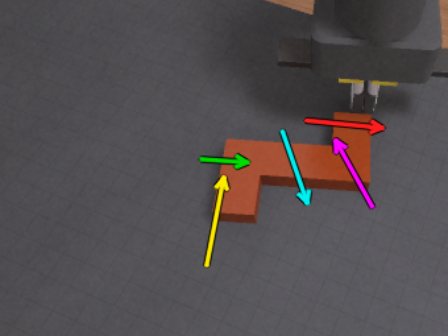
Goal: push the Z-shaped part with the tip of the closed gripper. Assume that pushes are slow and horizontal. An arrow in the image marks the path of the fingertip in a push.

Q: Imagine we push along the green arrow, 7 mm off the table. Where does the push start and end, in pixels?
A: From (201, 159) to (247, 162)

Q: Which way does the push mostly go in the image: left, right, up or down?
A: right

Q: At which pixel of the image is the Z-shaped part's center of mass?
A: (297, 165)

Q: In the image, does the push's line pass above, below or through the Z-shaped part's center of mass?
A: Through it

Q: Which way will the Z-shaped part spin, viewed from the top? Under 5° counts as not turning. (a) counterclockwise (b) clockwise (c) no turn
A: c
